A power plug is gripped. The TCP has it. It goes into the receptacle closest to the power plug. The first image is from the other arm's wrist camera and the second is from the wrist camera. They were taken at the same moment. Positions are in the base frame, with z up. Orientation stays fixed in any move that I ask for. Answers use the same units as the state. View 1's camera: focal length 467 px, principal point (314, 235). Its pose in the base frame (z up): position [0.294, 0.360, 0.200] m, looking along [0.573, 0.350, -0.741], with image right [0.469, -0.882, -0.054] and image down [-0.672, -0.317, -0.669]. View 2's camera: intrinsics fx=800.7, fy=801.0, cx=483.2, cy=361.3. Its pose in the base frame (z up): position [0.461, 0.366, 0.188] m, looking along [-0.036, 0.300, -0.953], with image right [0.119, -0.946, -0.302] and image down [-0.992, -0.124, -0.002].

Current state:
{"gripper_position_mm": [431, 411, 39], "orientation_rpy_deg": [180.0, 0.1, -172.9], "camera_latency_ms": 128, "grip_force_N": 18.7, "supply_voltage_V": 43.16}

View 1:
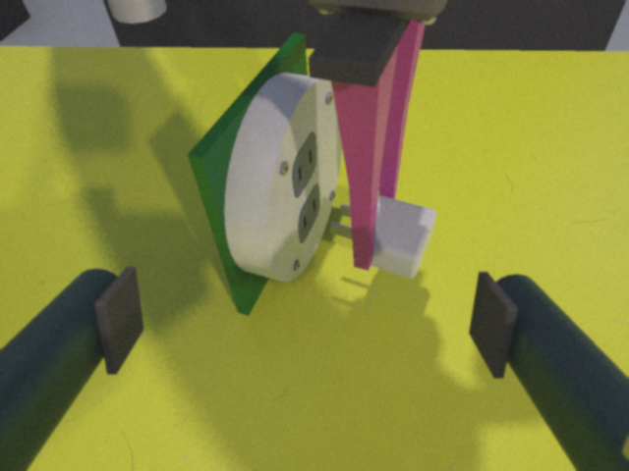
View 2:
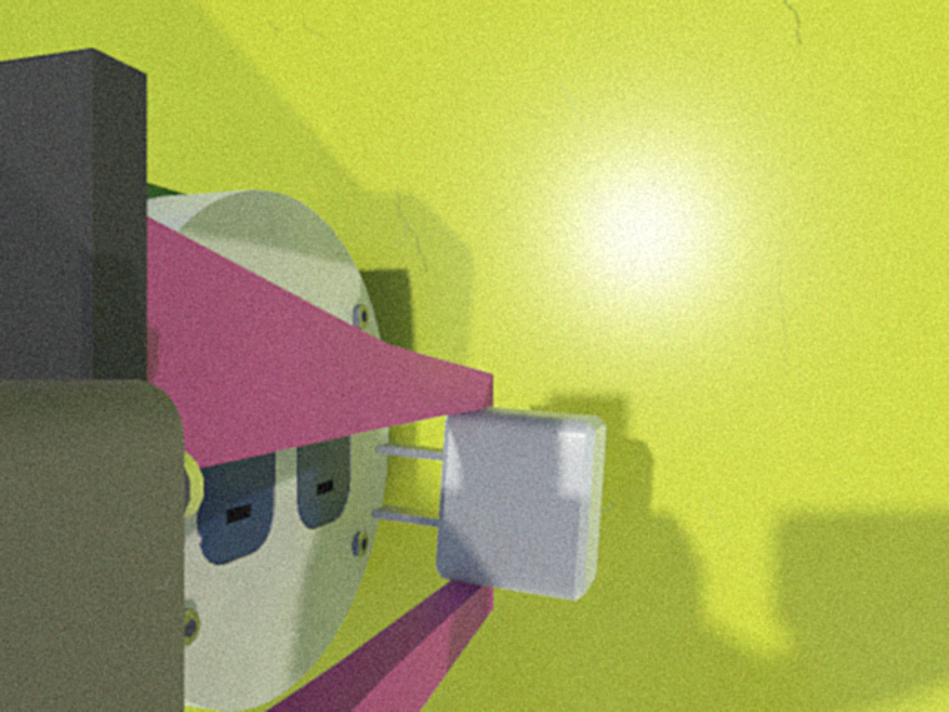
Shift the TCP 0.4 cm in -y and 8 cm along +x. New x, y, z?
[511, 407, 39]
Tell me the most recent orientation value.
[180.0, 0.1, -172.9]
